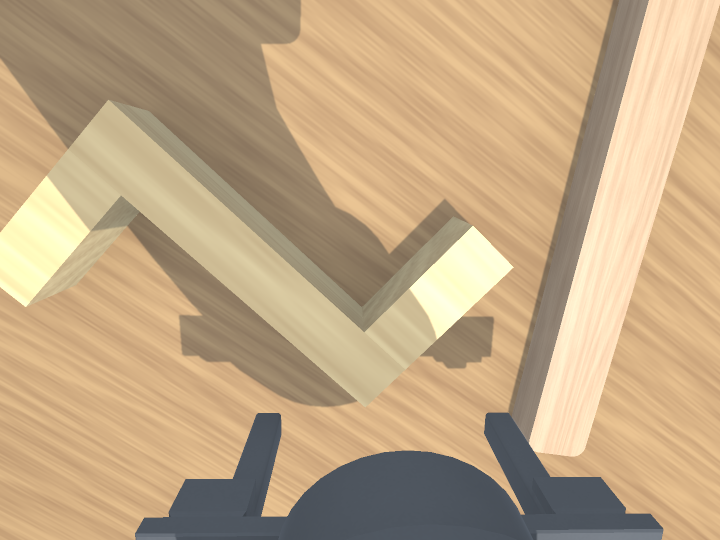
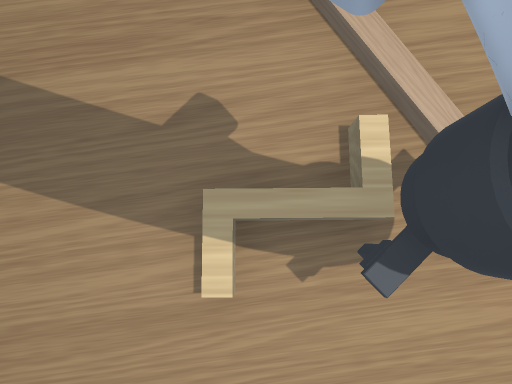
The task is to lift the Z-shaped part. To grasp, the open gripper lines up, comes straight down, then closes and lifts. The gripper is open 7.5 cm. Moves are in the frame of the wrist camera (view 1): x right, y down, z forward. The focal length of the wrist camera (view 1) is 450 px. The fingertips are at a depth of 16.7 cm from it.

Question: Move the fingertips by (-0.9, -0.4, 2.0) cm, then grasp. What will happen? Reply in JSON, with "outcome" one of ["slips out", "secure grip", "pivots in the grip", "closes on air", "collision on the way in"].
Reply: {"outcome": "slips out"}
